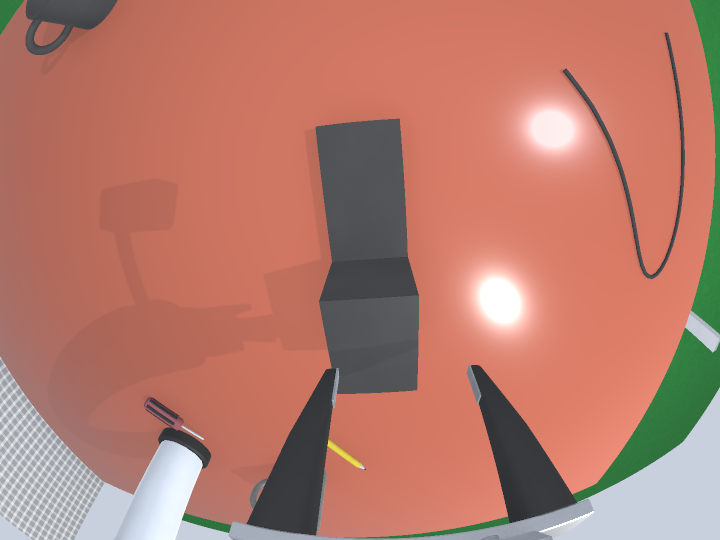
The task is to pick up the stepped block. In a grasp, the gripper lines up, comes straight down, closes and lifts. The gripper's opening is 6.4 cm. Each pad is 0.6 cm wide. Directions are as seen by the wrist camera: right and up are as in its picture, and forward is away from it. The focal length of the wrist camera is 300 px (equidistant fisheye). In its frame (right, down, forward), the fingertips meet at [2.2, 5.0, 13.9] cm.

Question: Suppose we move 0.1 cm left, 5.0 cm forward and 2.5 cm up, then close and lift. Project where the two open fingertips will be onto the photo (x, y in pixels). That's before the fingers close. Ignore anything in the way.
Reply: [341, 309] and [440, 308]

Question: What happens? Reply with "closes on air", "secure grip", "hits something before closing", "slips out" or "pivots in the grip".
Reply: hits something before closing

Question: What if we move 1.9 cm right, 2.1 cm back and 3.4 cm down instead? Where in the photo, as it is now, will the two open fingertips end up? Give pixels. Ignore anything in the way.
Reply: [379, 452] and [510, 440]

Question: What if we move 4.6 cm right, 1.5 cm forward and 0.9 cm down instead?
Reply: [424, 376] and [527, 367]
